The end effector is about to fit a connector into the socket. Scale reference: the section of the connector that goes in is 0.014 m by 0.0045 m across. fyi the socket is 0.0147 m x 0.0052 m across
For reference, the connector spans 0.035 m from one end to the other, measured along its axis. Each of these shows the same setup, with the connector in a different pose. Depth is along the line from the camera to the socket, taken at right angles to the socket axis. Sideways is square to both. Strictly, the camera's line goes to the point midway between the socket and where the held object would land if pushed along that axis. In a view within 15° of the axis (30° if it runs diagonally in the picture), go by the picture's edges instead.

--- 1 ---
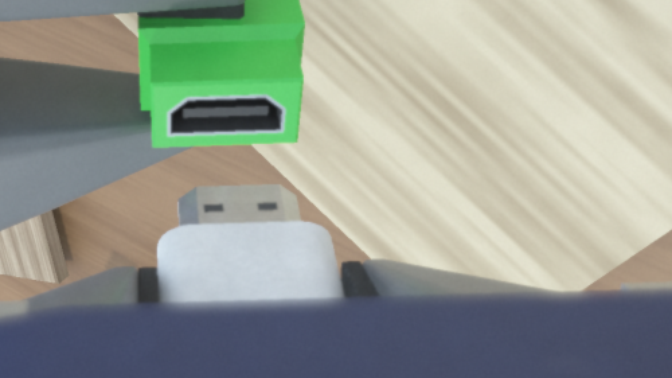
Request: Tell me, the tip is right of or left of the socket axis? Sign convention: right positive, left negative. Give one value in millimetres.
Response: 0
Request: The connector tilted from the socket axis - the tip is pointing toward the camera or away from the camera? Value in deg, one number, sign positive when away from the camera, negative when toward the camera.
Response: 0
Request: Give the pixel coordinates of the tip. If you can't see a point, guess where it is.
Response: (236, 198)
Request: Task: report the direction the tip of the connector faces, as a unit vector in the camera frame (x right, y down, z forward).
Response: [0.00, -0.69, 0.72]

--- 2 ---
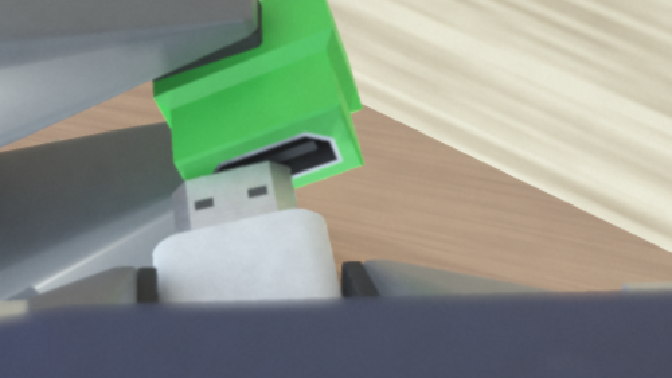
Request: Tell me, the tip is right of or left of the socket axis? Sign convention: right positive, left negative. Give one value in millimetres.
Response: -5
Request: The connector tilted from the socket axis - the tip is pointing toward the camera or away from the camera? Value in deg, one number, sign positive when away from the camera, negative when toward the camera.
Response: -6
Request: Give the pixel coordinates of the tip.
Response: (230, 181)
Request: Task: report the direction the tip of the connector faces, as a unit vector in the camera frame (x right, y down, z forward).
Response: [-0.05, -0.81, 0.58]

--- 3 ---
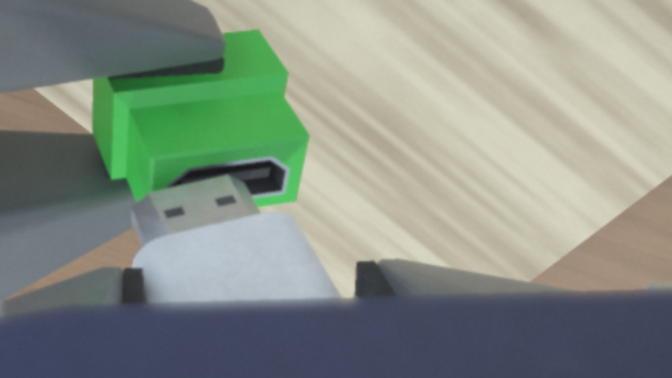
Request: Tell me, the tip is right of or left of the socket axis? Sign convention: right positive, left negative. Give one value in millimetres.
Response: -5
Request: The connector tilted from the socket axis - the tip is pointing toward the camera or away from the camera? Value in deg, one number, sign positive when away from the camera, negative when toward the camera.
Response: -3
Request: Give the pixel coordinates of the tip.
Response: (187, 196)
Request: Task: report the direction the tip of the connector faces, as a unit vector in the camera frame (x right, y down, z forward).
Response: [-0.29, -0.71, 0.64]

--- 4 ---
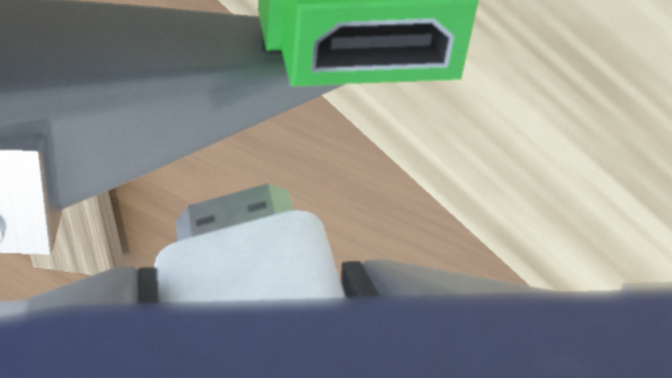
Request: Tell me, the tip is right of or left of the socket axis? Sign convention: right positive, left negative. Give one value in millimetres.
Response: -21
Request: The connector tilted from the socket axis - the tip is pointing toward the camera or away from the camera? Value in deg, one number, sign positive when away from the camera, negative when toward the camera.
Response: 3
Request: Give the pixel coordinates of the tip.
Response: (232, 207)
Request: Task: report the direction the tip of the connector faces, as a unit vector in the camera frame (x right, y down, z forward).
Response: [-0.02, -0.63, 0.78]

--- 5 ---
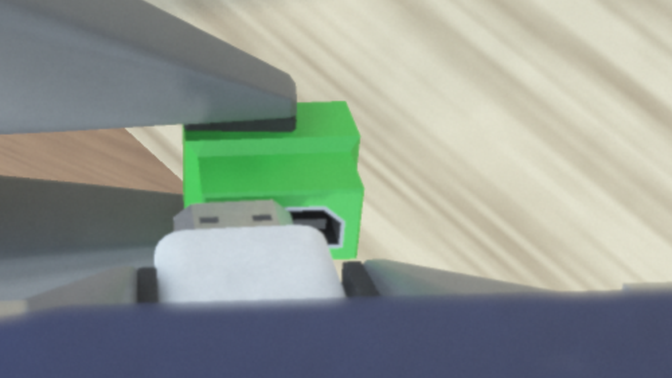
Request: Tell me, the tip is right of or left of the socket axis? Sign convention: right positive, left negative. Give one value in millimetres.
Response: -6
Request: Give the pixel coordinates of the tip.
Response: (231, 216)
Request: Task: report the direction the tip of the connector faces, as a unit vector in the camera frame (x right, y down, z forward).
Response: [-0.02, -0.56, 0.83]

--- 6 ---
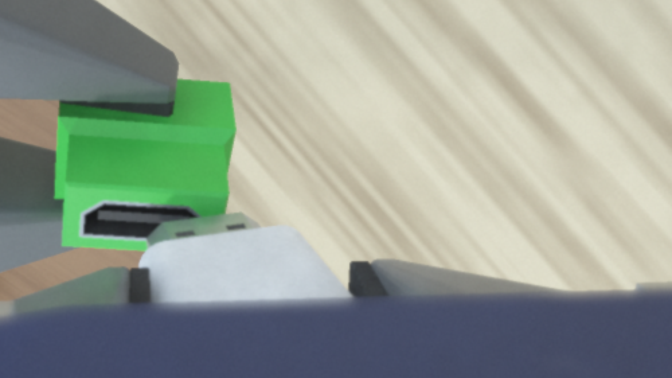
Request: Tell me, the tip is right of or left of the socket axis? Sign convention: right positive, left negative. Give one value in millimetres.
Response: 7
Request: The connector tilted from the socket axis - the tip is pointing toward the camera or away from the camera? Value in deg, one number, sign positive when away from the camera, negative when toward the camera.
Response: 16
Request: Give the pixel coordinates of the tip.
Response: (202, 233)
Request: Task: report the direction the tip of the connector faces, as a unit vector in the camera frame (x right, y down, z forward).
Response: [-0.18, -0.44, 0.88]

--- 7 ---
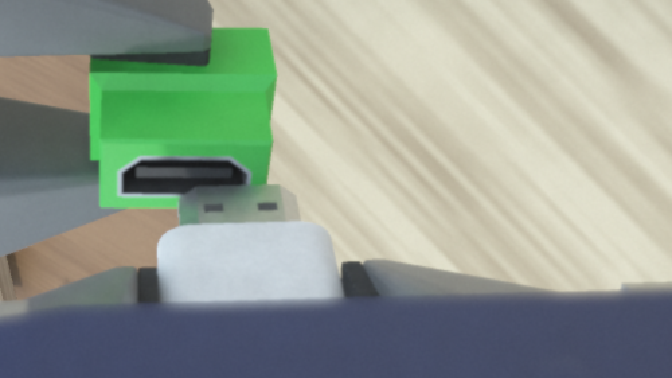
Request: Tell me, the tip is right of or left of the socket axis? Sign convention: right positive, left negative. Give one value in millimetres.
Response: 6
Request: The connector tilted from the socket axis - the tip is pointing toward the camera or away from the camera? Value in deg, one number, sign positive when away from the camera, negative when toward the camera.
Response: 1
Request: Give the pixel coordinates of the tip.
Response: (236, 198)
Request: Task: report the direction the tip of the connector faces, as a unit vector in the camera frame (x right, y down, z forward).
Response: [0.00, -0.69, 0.72]

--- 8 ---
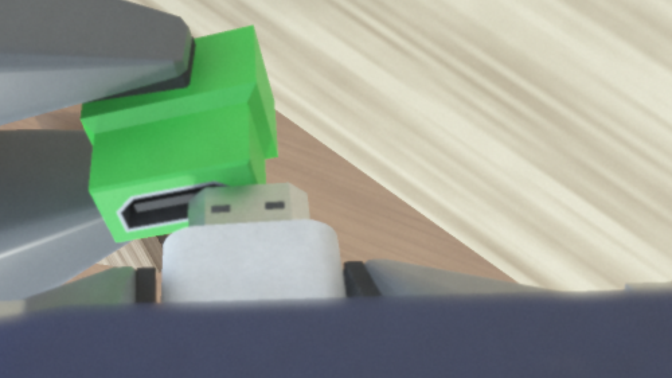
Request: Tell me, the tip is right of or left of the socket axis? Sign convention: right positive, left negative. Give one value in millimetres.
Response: 8
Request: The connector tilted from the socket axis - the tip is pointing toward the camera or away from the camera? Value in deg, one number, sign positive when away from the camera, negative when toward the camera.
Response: 8
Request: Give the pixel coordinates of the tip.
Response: (247, 198)
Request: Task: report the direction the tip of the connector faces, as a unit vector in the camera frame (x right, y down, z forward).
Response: [0.06, -0.69, 0.72]
